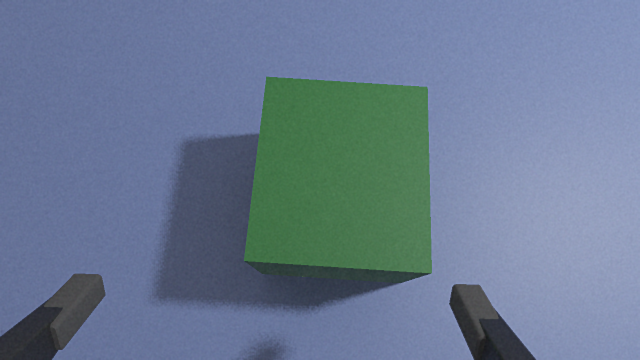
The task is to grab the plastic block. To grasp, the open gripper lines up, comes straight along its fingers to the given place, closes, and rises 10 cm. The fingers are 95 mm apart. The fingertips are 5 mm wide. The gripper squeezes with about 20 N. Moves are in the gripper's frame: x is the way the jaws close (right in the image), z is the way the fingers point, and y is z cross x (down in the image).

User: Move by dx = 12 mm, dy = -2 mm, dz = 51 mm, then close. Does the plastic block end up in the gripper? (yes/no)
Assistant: yes

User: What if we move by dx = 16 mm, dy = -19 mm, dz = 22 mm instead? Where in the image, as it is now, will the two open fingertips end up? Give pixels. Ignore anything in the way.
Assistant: (183, 191) and (490, 200)

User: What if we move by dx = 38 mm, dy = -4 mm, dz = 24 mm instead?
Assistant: (256, 232) and (546, 240)

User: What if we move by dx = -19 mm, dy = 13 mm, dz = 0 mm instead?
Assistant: (44, 320) and (375, 329)

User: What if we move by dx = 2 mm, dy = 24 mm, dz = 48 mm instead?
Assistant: (180, 260) and (412, 266)

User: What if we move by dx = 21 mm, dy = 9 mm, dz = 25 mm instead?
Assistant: (207, 263) and (484, 271)

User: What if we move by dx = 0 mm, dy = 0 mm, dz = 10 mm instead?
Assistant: (121, 263) and (440, 272)
